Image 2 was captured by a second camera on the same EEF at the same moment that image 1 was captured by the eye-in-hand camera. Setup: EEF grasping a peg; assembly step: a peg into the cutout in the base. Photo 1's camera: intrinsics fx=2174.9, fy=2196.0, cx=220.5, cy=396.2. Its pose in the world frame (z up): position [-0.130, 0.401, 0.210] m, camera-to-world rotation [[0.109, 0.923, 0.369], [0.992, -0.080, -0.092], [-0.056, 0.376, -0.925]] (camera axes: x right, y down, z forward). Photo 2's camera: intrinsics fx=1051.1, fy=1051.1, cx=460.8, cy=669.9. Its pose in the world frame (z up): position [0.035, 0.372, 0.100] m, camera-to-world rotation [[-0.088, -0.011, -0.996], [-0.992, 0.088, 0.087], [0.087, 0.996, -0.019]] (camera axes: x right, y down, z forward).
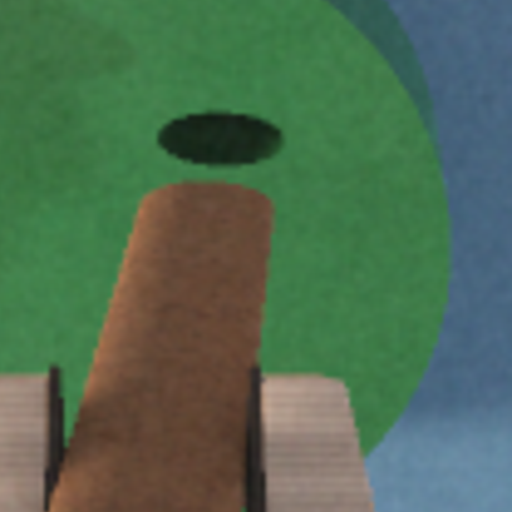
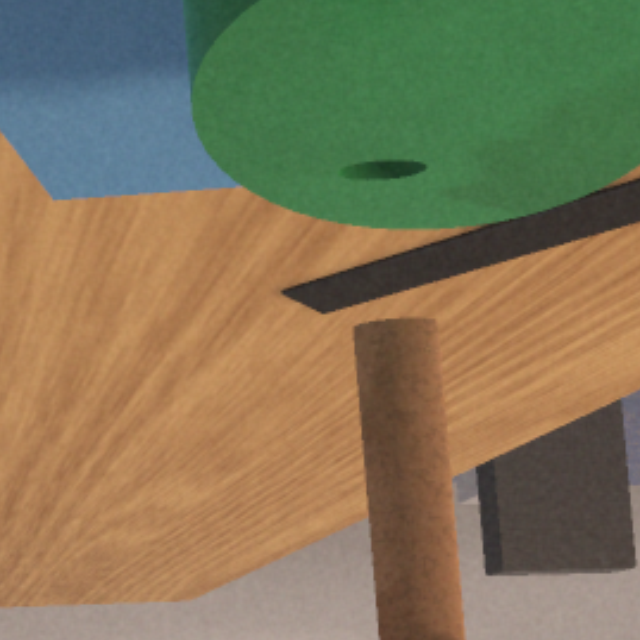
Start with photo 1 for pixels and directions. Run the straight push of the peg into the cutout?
Yes. It's lined up and straight, so guide it straight in.
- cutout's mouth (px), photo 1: [220, 139]
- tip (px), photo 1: [207, 207]
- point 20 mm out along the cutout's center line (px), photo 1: [205, 214]
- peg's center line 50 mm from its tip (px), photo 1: [148, 495]
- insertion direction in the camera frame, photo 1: [0.06, -0.38, 0.92]
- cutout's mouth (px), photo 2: [382, 170]
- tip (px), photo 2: [395, 324]
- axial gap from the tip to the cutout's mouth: 18 mm
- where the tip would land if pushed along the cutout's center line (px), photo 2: [382, 169]
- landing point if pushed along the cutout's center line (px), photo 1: [221, 140]
